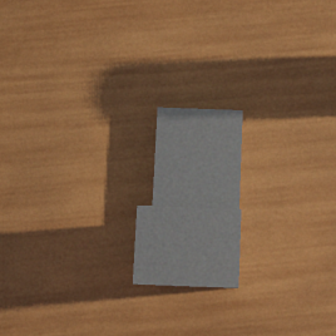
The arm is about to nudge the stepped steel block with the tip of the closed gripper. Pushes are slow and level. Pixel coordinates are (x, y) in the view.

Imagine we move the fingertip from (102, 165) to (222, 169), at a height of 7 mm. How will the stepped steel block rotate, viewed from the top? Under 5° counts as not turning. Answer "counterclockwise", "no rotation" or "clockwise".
clockwise
